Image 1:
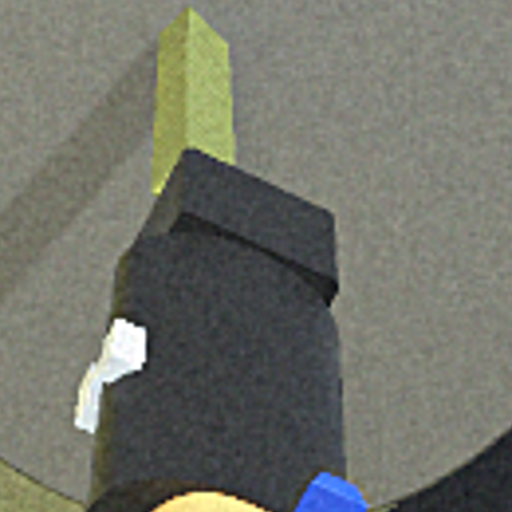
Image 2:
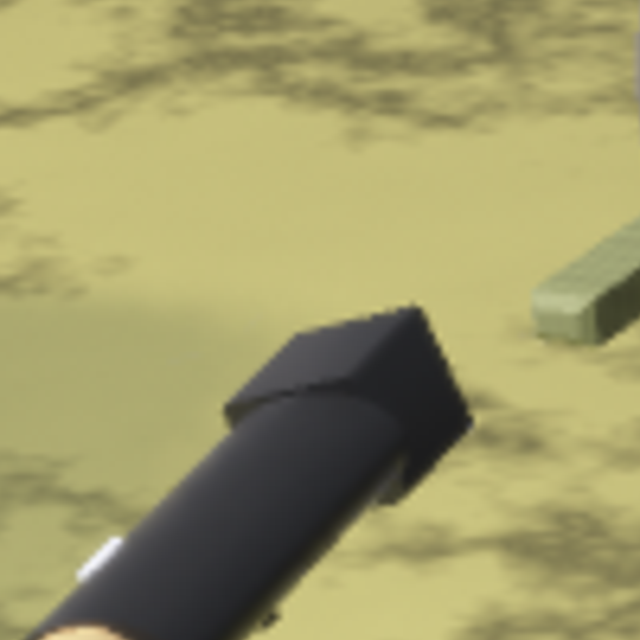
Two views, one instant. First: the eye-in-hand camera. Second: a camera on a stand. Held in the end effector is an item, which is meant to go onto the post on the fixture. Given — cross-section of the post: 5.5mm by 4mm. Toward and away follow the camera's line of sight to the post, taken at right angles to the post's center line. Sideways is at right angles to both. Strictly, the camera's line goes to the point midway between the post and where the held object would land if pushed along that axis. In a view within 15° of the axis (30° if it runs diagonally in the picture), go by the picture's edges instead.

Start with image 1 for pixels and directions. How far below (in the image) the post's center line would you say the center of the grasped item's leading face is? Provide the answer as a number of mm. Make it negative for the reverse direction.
-3.6

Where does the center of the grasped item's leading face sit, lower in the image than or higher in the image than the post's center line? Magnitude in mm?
3.6 mm higher

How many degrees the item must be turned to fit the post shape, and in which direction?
18.1° clockwise

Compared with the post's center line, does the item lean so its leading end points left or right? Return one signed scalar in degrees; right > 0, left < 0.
+1.4

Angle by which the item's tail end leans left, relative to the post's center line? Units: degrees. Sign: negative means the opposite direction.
+1.4

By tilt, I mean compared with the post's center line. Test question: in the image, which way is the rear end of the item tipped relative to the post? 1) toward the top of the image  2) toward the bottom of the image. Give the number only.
2

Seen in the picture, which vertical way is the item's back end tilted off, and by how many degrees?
Down, 7.3°

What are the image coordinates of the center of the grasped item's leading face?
[229, 239]

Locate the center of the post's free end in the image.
[193, 201]

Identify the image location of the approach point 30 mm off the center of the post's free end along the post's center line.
[193, 316]

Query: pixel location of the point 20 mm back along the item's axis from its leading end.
[225, 364]

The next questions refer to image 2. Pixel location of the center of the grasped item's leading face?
[384, 378]

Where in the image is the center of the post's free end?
[557, 323]

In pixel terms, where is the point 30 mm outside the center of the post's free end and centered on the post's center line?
[354, 465]

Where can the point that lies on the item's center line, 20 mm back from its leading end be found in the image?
[262, 506]

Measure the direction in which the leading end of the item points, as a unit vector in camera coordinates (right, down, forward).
[0.50, -0.42, 0.76]

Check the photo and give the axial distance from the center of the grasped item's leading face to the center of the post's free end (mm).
23.8

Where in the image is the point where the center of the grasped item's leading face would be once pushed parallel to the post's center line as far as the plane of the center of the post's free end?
[544, 269]

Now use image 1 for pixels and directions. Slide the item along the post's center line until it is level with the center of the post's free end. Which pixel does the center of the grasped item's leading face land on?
[226, 156]

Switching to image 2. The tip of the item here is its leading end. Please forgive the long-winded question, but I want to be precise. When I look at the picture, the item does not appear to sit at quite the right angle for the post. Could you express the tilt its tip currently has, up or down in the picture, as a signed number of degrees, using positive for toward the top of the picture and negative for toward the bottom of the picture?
+7.5°

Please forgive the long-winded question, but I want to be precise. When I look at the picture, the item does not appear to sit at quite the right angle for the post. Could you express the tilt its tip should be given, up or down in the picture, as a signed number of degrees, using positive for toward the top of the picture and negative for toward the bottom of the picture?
-7.5°
